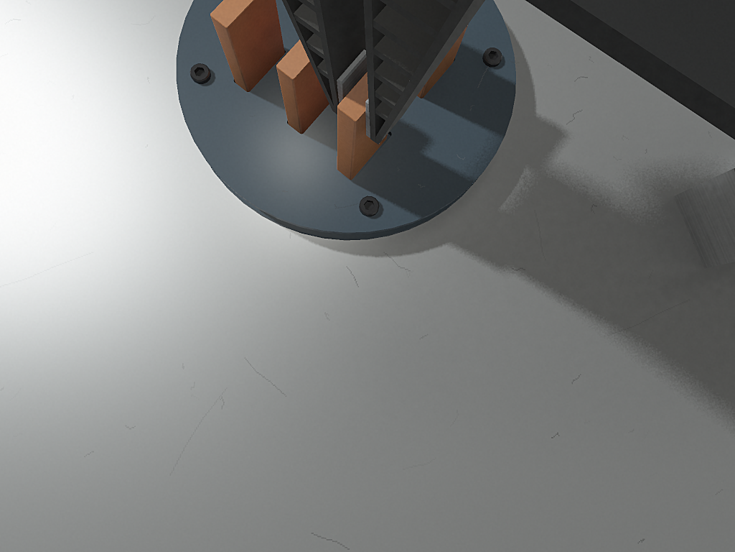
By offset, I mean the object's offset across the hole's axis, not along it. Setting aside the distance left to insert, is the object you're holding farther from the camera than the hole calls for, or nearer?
Nearer

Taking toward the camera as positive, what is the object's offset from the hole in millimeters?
2.2 mm

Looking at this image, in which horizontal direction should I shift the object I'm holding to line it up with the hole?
To the right.

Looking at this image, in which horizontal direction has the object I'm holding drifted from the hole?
To the left.

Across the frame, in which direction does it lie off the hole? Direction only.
left
